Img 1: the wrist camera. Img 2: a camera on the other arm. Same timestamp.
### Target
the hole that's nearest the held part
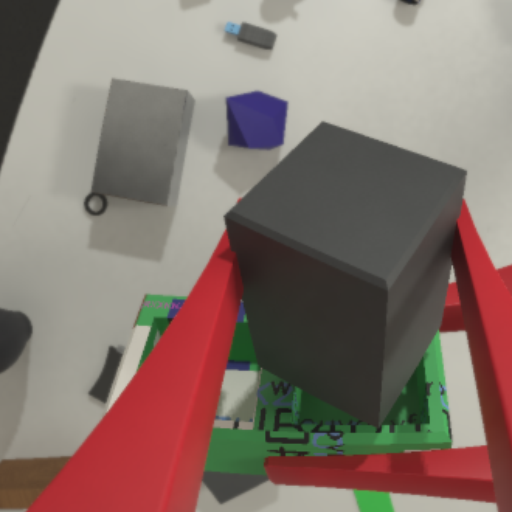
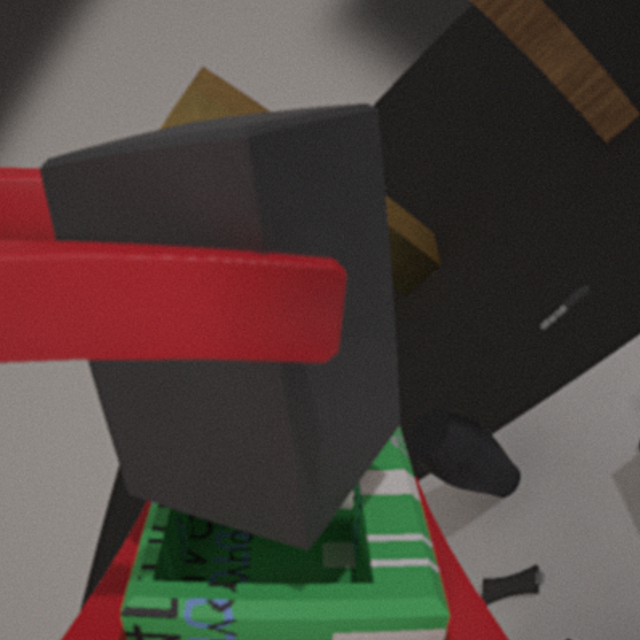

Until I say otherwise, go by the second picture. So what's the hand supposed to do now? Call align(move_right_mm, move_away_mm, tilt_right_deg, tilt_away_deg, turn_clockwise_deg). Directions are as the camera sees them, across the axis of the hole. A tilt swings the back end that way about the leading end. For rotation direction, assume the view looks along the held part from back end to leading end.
align(-0.8, -2.6, 7, -1, -30)
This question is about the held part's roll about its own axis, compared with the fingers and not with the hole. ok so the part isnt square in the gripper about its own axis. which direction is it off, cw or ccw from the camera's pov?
cw
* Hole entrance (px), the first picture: [360, 371]
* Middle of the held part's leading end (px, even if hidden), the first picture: [351, 349]
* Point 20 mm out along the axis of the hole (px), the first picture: [361, 329]
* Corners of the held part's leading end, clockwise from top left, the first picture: [331, 283], [435, 329], [376, 425], [264, 366]
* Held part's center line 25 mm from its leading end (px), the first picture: [351, 298]
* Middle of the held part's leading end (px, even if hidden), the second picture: [268, 464]
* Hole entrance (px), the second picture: [266, 513]
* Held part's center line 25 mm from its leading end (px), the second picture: [248, 347]
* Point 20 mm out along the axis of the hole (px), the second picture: [263, 428]
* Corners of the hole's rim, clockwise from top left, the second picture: [183, 457], [355, 457], [374, 583], [152, 581]
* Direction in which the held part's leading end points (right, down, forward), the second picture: [0.12, 0.87, 0.48]
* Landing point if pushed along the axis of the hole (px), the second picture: [270, 505]
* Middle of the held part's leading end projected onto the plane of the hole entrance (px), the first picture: [351, 369]
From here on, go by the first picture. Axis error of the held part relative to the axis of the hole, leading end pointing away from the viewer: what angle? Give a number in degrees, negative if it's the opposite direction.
+7
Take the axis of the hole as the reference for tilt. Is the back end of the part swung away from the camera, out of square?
No
